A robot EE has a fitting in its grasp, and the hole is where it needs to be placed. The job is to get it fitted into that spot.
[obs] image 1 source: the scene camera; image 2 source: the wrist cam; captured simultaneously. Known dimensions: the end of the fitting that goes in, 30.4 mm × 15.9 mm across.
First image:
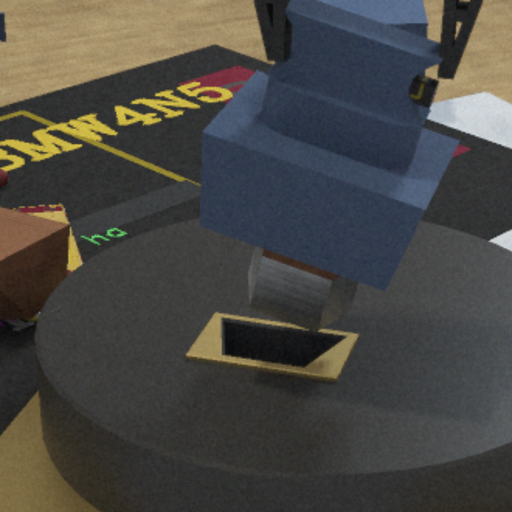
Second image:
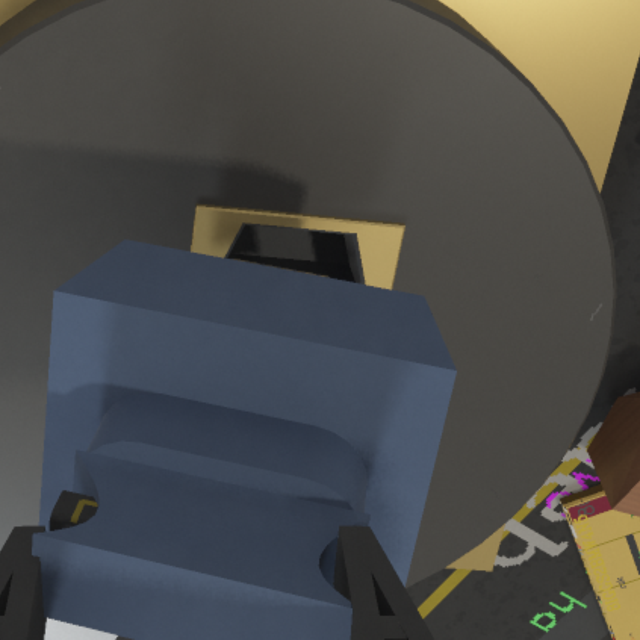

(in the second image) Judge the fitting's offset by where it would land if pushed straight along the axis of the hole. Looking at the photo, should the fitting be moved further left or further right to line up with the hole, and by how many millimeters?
Further right, 4.5 mm

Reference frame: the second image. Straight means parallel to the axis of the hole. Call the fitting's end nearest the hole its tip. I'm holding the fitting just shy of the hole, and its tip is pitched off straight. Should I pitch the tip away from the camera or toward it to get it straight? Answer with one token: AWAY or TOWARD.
TOWARD

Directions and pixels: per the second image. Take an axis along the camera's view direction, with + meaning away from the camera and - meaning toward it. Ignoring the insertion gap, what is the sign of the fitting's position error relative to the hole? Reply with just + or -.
-

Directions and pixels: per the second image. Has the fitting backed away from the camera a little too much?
No

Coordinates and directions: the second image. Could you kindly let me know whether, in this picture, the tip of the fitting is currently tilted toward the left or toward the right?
The tip is tilted toward the right.

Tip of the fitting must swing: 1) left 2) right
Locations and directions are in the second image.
1
